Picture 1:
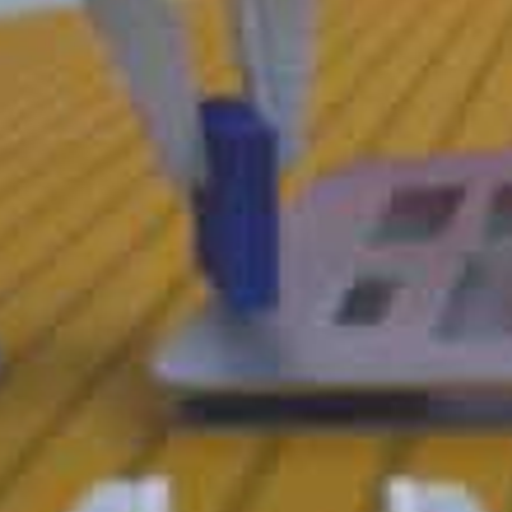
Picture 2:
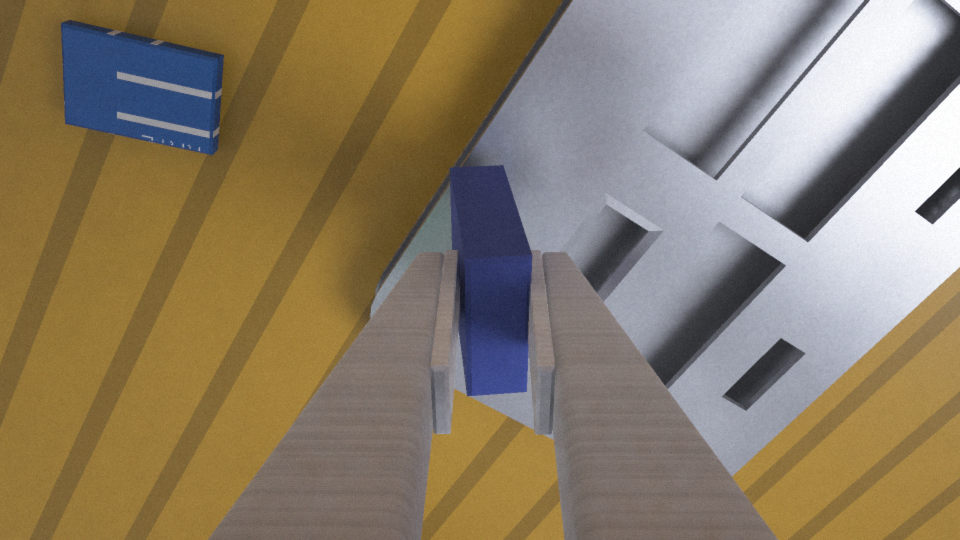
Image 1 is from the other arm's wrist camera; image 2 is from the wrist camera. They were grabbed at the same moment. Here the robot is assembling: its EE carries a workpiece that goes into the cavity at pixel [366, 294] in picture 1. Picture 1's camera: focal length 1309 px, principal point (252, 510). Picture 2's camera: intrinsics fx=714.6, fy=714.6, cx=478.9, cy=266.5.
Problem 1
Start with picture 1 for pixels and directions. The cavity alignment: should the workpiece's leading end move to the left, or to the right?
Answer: Right
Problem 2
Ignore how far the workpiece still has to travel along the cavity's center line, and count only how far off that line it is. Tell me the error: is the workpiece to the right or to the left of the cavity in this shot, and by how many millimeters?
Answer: To the left, 25 millimeters
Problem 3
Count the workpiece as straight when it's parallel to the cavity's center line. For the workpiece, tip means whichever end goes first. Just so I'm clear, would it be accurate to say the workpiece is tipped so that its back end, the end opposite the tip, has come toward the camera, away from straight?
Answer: Yes
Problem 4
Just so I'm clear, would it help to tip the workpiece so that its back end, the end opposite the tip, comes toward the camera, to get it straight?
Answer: No
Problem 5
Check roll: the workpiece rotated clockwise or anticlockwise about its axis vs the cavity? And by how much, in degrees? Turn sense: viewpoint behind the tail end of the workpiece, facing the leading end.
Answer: Anticlockwise, 33.3°
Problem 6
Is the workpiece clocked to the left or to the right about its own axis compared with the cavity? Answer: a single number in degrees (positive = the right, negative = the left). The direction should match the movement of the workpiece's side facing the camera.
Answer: 33.3
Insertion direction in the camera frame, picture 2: [0.00, -0.47, 0.88]
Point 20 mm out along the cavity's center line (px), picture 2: (602, 323)
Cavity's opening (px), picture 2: (587, 270)
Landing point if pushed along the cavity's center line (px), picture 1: (238, 304)
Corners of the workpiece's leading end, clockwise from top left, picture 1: (199, 269), (239, 264), (275, 307), (232, 313)
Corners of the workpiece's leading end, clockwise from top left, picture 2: (453, 169), (498, 167), (497, 279), (456, 282)
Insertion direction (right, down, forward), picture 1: [0.14, 0.87, 0.48]
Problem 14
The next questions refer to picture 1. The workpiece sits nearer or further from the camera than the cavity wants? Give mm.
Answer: Further, 5 mm.
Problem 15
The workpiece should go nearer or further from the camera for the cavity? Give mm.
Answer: Nearer, 5 mm.
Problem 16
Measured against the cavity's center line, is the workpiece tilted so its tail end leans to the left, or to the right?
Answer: Right
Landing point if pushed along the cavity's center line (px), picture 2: (476, 220)
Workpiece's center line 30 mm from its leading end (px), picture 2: (495, 318)
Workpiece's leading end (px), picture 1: (236, 287)
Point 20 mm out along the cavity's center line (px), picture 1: (355, 190)
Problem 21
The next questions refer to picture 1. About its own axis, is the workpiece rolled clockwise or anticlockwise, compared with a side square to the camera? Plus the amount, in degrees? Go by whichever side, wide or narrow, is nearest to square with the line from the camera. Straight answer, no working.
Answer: Anticlockwise, 15.1°
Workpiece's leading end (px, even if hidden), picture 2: (476, 227)
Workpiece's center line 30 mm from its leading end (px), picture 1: (230, 131)
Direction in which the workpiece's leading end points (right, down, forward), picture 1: [0.03, 0.86, 0.51]
